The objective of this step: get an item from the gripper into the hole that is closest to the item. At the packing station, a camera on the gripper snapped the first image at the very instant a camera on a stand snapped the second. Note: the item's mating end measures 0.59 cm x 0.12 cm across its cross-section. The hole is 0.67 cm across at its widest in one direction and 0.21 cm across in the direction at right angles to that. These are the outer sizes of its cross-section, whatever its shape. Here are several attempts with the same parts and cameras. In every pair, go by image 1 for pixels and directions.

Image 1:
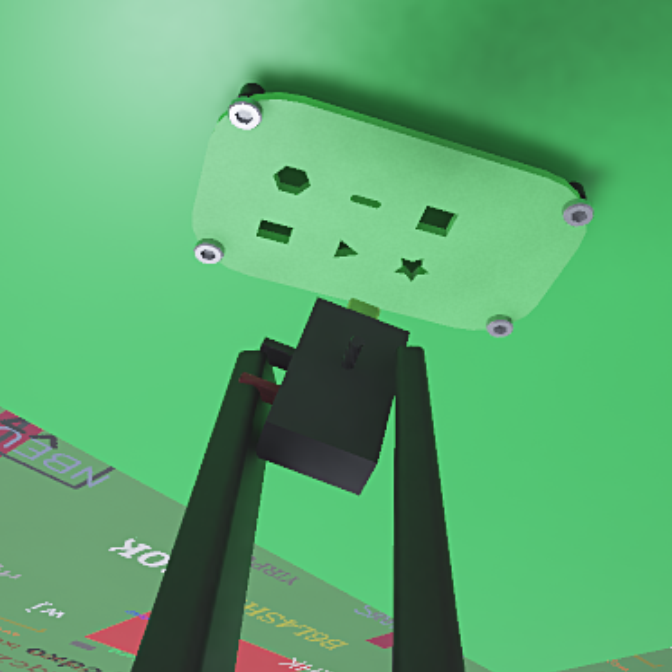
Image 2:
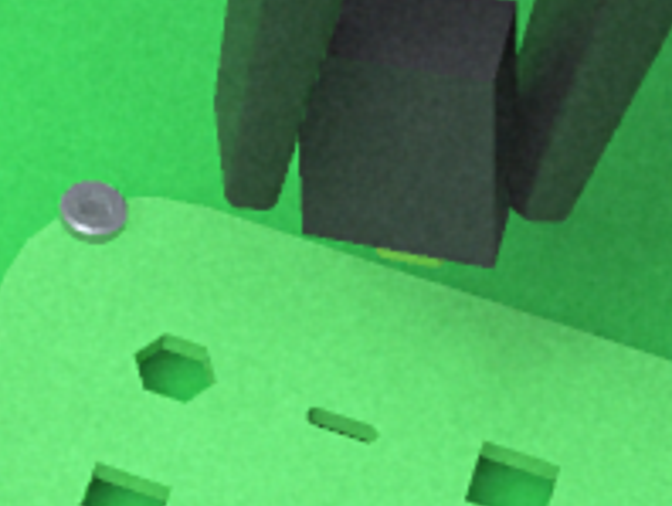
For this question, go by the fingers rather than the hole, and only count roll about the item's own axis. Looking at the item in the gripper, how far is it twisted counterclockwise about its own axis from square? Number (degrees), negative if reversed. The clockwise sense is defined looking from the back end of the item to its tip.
-20

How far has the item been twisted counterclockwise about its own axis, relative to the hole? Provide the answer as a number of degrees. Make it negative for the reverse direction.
2

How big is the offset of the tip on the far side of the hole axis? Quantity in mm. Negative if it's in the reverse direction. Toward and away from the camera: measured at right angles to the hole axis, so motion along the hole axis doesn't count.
0.5

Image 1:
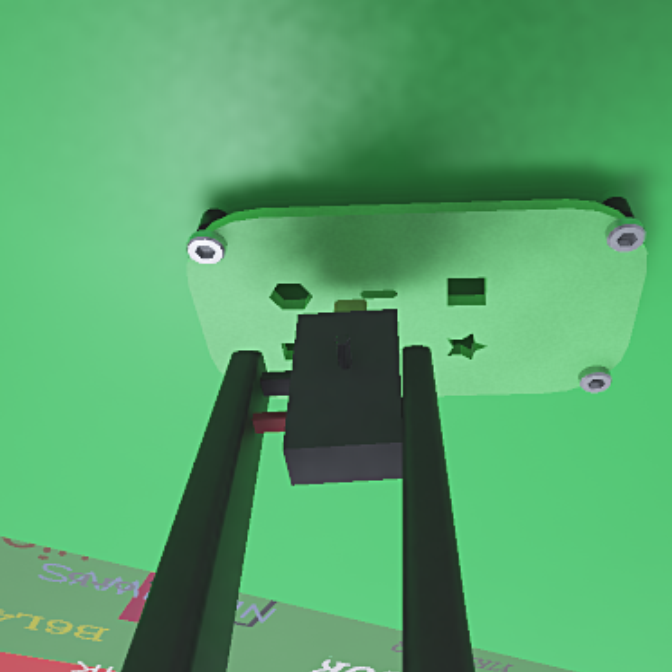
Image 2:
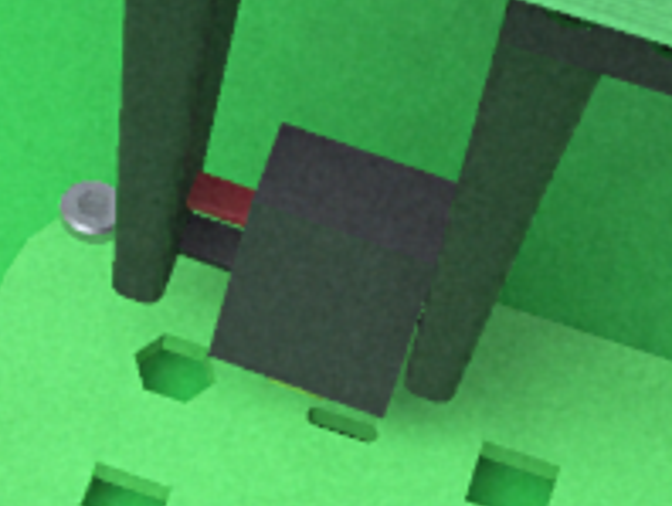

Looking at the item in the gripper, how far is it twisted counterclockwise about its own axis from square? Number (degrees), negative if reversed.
0

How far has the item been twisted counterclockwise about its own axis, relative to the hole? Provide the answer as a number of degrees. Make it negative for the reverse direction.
0

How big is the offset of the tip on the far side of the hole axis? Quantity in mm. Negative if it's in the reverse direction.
-0.3
